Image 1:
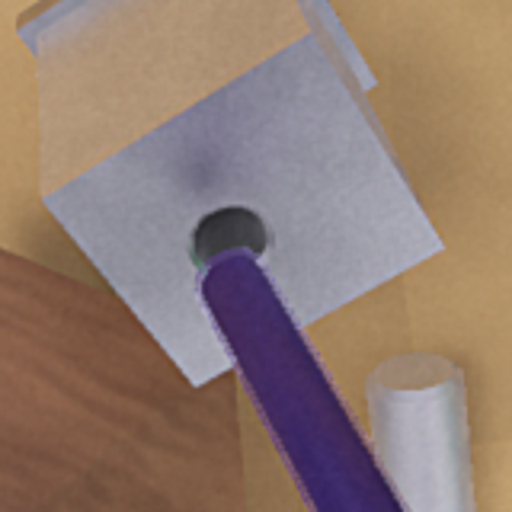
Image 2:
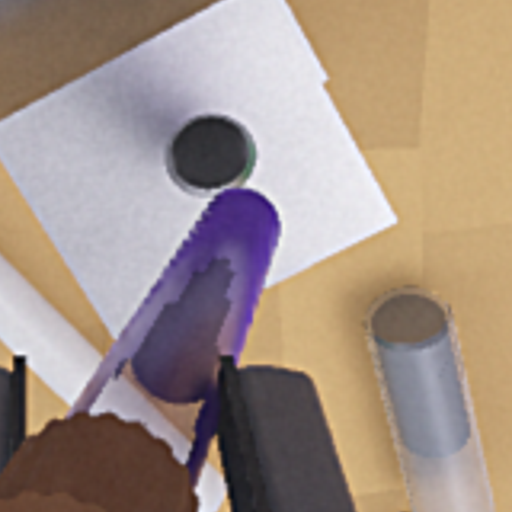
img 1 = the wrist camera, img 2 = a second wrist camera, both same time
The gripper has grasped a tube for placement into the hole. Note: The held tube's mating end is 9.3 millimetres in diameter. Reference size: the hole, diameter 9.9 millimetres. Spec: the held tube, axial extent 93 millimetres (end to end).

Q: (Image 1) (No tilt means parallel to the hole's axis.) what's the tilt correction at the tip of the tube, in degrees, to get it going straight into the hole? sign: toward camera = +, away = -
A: -18°
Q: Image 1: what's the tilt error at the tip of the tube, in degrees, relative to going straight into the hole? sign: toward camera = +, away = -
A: +18°
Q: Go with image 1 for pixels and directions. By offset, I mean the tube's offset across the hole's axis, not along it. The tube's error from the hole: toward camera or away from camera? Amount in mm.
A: Toward camera, 3.7 mm.
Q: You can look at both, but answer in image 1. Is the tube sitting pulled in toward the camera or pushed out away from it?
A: Pulled in toward the camera, 3.7 mm.
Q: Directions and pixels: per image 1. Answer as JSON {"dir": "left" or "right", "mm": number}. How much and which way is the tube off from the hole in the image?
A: {"dir": "left", "mm": 1.5}
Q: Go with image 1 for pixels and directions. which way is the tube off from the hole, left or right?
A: left
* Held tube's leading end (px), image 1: (226, 272)
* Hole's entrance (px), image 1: (231, 243)
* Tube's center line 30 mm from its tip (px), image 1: (334, 465)
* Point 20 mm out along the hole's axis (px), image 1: (254, 331)
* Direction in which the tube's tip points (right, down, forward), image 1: [-0.36, -0.70, 0.62]
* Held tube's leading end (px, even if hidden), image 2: (242, 224)
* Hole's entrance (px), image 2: (210, 156)
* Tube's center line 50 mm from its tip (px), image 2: (180, 350)
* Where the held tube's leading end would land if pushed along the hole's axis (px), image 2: (226, 181)
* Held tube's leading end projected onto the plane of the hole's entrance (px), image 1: (214, 223)
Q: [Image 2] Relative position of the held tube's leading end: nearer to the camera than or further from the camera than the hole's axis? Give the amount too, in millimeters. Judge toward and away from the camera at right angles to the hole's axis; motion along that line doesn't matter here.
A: Further, 3.9 mm
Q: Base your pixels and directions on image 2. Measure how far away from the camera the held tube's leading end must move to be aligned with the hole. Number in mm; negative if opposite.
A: -3.9
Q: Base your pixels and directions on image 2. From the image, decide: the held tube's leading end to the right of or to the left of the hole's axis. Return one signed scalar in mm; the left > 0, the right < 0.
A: -0.9
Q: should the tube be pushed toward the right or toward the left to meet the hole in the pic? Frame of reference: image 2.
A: toward the left
